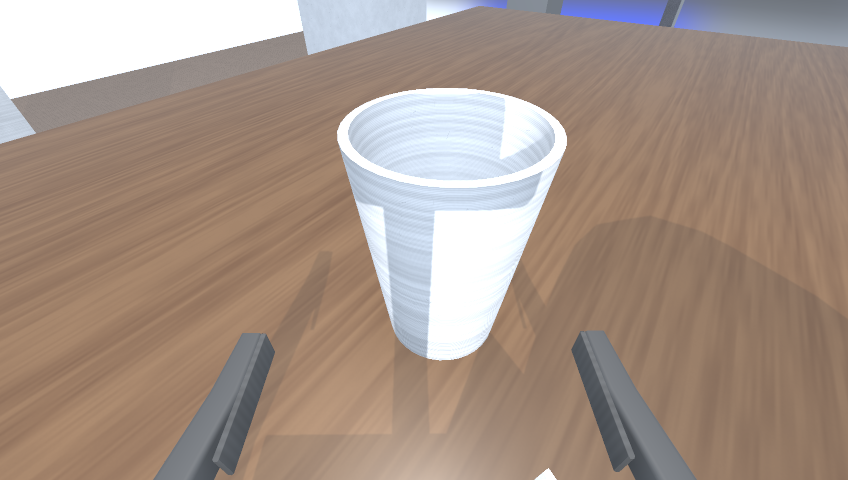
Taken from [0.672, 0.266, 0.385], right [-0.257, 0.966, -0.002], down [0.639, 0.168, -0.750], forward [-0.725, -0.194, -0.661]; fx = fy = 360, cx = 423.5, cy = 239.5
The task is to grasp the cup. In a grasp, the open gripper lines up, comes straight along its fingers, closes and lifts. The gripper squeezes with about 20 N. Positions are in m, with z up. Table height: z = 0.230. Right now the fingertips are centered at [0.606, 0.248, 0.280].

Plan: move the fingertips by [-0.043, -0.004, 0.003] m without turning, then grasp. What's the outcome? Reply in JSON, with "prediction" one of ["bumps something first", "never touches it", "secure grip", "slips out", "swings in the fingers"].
{"prediction": "secure grip"}

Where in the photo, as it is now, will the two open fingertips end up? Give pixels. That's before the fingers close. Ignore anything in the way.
[319, 248] and [562, 247]

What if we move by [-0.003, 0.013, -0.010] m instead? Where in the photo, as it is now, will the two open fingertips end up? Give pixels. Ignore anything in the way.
[315, 359] and [605, 357]

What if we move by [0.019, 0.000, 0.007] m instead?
[226, 385] and [584, 382]

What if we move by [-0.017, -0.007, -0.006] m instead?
[285, 309] and [550, 307]
